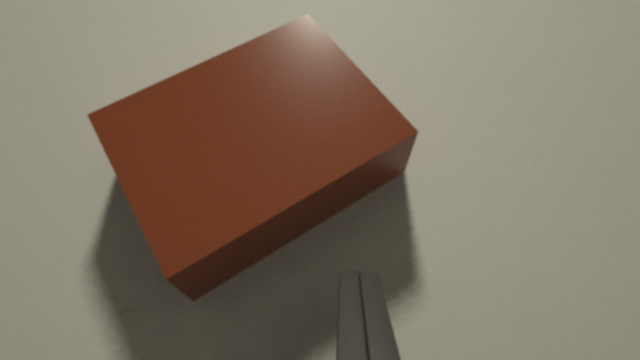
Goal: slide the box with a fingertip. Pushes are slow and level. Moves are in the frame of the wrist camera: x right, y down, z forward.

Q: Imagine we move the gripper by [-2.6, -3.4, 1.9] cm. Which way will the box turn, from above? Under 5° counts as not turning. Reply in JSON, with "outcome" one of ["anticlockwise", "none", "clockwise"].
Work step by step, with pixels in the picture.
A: The push goes from [358, 285] to [283, 183].
In the picture, it goes mostly up.
The center of mass is at [255, 145].
The push's line passes through the center of mass.
Pushing up, through the center of mass, slides it with almost no turn.
Answer: {"outcome": "none"}
